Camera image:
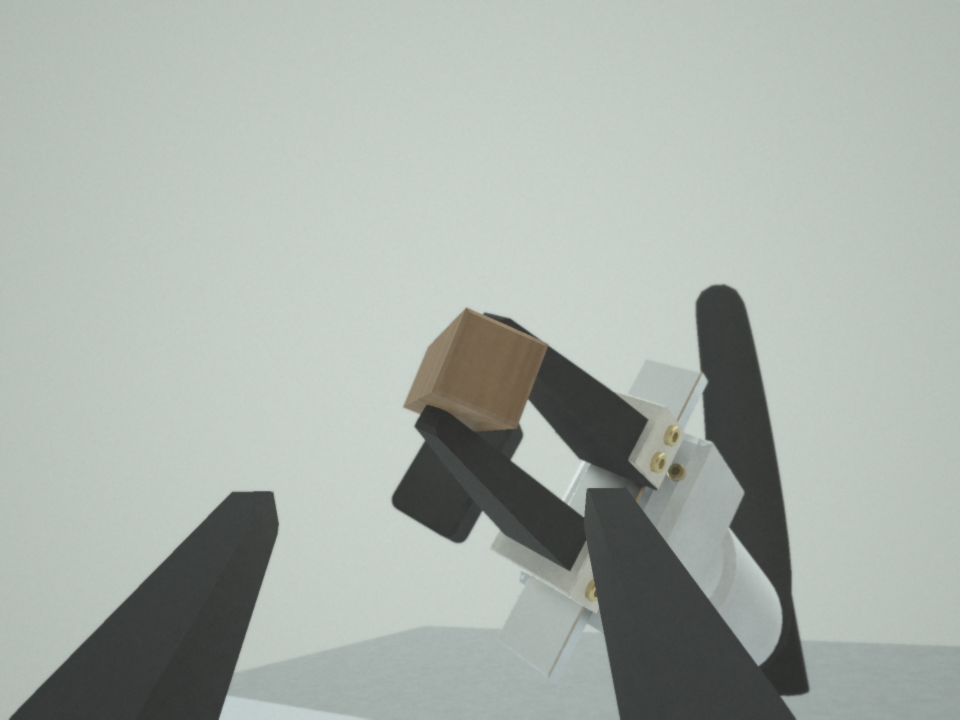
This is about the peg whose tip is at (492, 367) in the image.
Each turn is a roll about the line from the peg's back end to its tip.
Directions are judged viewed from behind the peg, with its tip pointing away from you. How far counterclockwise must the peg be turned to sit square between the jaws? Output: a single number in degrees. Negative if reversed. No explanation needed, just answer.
9.6

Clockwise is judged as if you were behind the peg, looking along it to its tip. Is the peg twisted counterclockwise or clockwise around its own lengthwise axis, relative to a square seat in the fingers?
clockwise

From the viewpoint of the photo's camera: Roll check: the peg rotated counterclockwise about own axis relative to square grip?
yes
